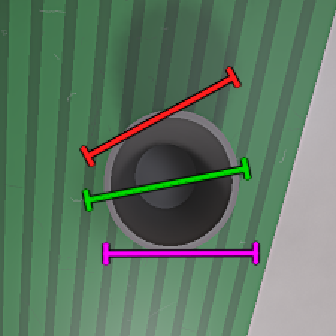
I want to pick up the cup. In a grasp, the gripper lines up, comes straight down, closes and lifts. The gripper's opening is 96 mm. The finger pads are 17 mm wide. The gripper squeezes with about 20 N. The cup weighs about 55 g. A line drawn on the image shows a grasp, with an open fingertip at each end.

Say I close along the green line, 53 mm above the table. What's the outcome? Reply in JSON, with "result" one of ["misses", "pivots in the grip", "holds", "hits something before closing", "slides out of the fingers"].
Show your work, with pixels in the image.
Open fingertips: (87, 200) and (246, 168)
Way in: clear.
The fingers overlap it by 31 mm from their tips.
Width at the pads: 68 mm
Once gripped, the pads press on it head-on.
Weight: about 55 g
Center of mass: (167, 180), 2 mm horizontally from the middle of where it's gripped
The pads can hold that.
Answer: {"result": "holds"}
